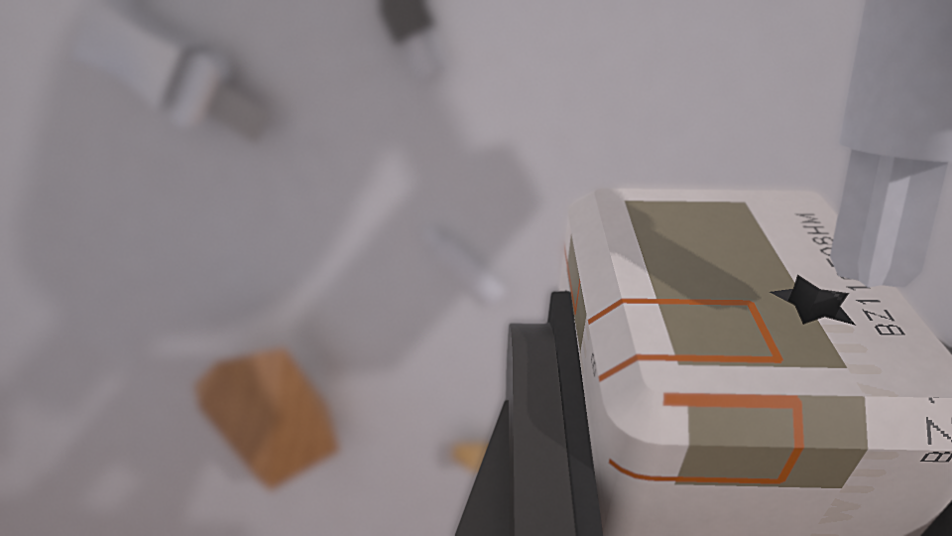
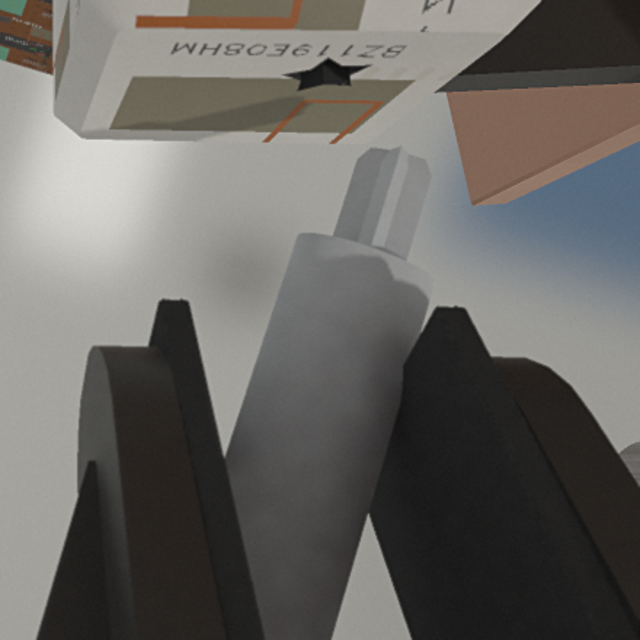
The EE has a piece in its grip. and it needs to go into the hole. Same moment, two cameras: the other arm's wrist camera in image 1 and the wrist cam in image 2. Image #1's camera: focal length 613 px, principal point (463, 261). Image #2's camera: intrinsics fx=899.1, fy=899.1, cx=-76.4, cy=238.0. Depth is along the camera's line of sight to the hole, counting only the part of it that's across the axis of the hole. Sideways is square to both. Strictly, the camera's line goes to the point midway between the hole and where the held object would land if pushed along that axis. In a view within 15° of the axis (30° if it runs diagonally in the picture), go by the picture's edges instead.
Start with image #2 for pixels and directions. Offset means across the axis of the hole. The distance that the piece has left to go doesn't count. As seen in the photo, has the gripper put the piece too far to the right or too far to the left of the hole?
It has put it too far to the right.
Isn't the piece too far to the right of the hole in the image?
Yes
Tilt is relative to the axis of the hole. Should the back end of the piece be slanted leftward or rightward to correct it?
It should be slanted rightward.
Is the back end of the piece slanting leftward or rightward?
It slants leftward.
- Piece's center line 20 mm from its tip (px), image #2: (319, 406)
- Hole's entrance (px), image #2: (325, 75)
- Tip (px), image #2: (396, 156)
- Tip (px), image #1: (872, 279)
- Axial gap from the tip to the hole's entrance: 6 mm
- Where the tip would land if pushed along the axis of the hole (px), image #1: (837, 346)
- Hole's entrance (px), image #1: (814, 301)
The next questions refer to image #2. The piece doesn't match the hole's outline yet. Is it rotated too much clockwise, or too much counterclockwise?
It's rotated too much clockwise.
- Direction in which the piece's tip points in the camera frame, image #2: [0.38, -0.90, 0.20]
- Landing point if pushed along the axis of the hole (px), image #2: (389, 78)
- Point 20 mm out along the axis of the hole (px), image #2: (345, 334)
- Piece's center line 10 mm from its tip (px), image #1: (905, 126)
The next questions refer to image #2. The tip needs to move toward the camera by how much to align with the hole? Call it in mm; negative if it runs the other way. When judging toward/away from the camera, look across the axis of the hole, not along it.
2
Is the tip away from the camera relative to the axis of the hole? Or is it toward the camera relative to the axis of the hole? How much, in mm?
Away, 2 mm
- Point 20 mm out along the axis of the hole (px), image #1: (931, 47)
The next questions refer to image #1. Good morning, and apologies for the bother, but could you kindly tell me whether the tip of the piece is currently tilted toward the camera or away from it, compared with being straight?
Toward
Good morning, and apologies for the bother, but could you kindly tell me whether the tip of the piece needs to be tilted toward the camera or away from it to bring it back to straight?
Away
